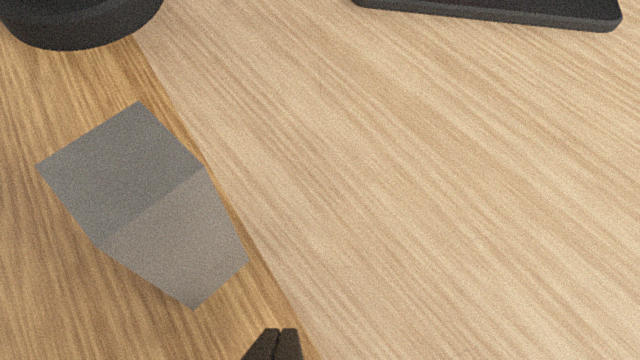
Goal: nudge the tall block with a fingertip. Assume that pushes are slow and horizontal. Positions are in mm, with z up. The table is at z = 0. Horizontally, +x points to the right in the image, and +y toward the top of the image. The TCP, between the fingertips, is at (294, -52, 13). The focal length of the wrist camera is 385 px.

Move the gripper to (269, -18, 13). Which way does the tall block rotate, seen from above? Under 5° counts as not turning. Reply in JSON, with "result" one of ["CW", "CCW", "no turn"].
{"result": "CCW"}
